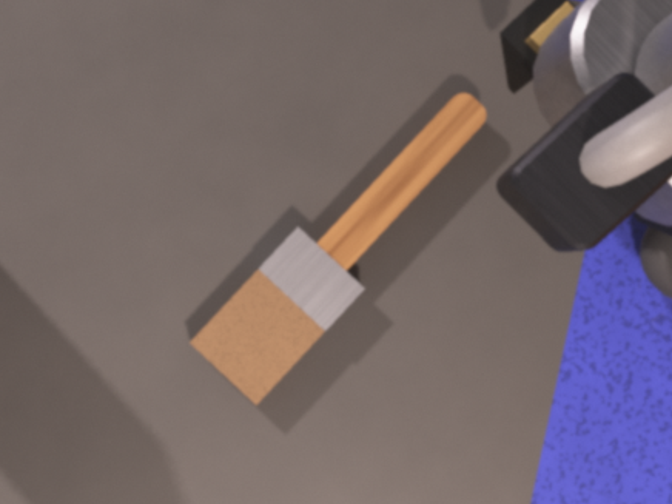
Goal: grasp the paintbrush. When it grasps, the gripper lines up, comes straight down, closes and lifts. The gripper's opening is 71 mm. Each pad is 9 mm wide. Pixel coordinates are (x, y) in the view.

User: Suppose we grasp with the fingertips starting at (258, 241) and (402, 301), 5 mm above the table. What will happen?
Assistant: It's held firmly, and lifts cleanly.
